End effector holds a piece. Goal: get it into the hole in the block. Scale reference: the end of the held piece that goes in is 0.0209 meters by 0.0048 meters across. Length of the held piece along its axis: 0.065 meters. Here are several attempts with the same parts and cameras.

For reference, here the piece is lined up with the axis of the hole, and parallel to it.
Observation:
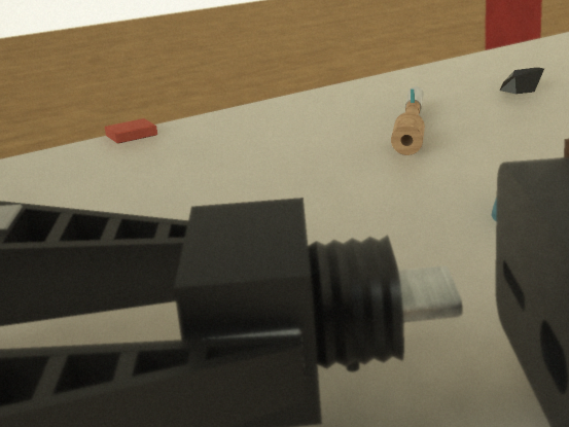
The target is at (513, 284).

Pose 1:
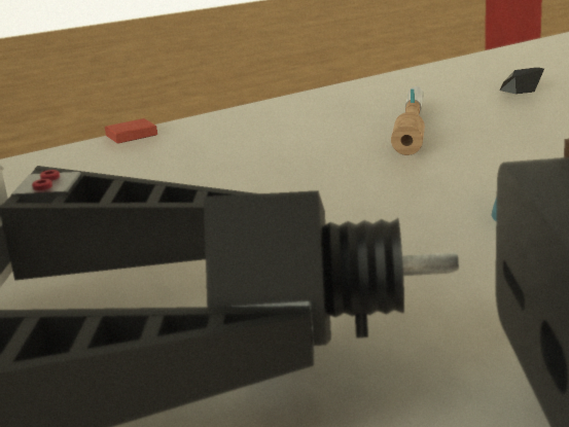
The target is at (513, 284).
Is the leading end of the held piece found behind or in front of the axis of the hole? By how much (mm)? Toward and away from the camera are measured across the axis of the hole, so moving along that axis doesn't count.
21.7 mm behind
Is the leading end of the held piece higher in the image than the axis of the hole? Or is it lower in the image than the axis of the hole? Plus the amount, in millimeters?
7.1 mm higher
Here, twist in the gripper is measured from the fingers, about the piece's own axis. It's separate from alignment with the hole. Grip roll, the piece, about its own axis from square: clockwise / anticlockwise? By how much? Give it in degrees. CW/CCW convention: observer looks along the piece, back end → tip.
30 degrees anticlockwise
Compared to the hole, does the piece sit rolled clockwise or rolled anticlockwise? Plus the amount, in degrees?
30 degrees anticlockwise
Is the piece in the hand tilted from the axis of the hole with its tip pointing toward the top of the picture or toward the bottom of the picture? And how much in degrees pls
2 degrees down
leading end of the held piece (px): (454, 263)
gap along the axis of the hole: 10.9 mm

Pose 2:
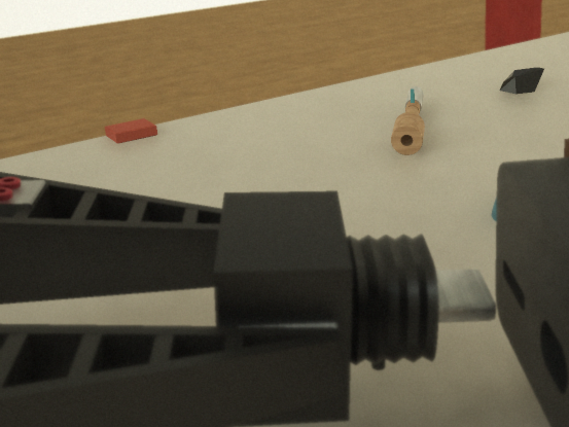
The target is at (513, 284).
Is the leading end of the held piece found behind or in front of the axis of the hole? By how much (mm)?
3.1 mm in front
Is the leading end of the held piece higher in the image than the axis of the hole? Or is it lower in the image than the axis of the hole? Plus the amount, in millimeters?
1.6 mm lower
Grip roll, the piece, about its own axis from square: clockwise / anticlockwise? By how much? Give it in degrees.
0 degrees
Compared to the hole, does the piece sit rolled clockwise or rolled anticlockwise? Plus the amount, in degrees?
0 degrees
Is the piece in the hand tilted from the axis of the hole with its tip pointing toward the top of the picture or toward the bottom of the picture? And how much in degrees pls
3 degrees down
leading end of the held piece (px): (486, 293)
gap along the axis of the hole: 7.9 mm

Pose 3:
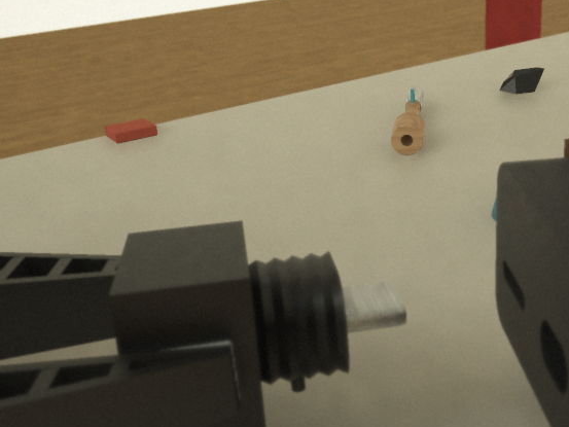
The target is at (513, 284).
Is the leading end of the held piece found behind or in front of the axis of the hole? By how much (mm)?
0.9 mm behind
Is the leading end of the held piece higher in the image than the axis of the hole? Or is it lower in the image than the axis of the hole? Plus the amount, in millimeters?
1.6 mm lower
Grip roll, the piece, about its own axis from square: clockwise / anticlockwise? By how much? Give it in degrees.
0 degrees
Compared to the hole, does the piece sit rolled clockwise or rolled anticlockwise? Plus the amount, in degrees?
7 degrees anticlockwise
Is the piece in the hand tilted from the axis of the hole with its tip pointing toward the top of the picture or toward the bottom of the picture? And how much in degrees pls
2 degrees up
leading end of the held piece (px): (397, 302)
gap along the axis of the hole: 29.8 mm

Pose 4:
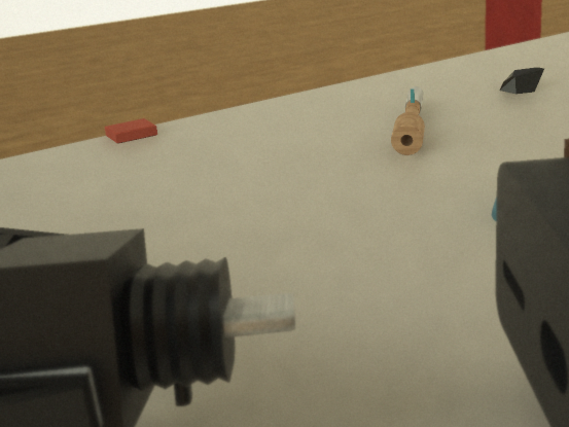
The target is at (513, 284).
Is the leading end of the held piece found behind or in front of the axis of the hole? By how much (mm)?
12.1 mm in front
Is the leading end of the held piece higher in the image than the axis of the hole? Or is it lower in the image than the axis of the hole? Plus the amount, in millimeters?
1.3 mm lower
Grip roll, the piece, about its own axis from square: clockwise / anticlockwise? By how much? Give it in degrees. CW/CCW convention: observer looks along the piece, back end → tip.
16 degrees anticlockwise
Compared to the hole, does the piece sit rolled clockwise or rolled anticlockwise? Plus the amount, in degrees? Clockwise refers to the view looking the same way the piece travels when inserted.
16 degrees anticlockwise
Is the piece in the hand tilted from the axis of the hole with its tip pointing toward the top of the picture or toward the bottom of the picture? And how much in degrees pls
0 degrees
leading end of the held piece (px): (294, 310)
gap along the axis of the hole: 55.5 mm

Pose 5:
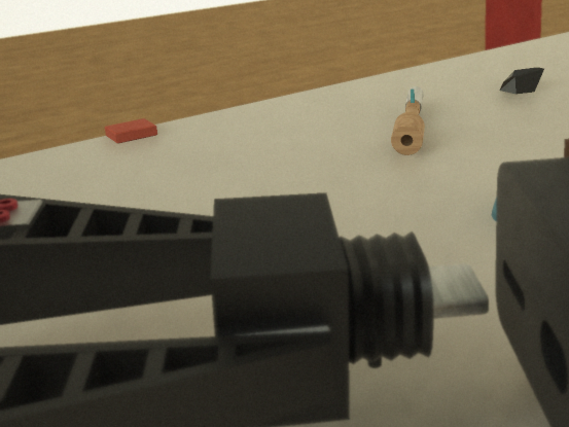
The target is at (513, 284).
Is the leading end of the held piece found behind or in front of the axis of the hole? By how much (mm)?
0.0 mm
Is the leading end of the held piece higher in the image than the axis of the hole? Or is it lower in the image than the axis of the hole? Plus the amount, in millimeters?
0.0 mm
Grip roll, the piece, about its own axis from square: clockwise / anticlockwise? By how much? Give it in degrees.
0 degrees
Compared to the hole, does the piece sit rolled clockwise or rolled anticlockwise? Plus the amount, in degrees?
0 degrees
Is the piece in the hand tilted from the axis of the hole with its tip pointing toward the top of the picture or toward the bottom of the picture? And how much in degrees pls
1 degree down
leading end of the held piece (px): (478, 287)
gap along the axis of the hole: 9.2 mm

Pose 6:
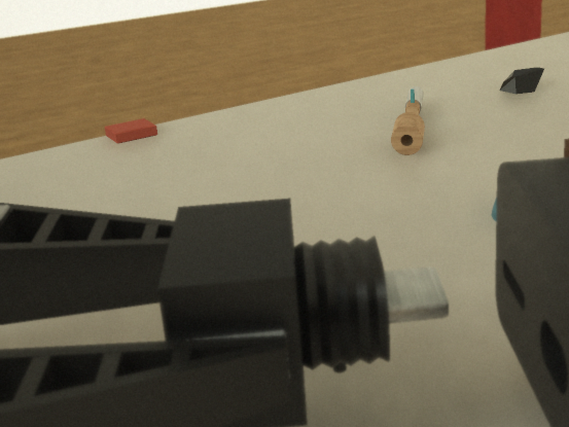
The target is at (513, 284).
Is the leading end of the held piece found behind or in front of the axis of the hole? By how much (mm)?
0.1 mm in front
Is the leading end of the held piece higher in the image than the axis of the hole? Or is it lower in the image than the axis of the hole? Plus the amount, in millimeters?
0.1 mm higher
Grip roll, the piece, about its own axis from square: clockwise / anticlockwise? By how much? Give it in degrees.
0 degrees
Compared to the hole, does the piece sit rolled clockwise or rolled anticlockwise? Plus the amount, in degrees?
0 degrees
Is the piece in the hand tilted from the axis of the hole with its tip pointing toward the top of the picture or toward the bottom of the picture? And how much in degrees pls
0 degrees
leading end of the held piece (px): (441, 291)
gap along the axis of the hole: 18.7 mm

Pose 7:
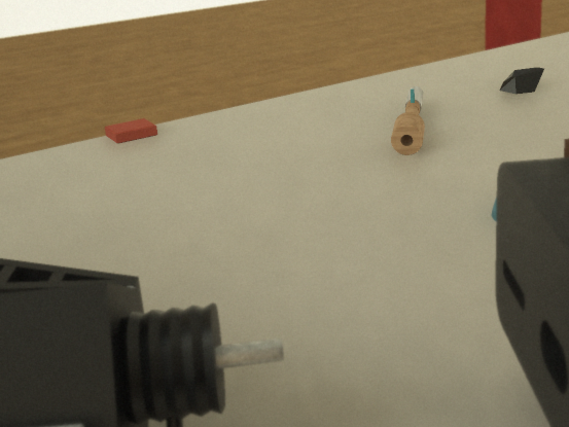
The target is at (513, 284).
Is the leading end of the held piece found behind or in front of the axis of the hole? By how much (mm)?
0.2 mm in front
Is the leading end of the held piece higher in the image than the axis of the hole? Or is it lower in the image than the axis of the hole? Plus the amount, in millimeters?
10.2 mm lower
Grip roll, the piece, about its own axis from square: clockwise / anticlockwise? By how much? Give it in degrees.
30 degrees anticlockwise
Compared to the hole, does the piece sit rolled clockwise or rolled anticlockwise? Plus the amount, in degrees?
30 degrees anticlockwise
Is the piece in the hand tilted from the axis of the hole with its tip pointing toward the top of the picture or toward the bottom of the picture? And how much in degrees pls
1 degree up
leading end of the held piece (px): (282, 348)
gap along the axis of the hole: 59.2 mm
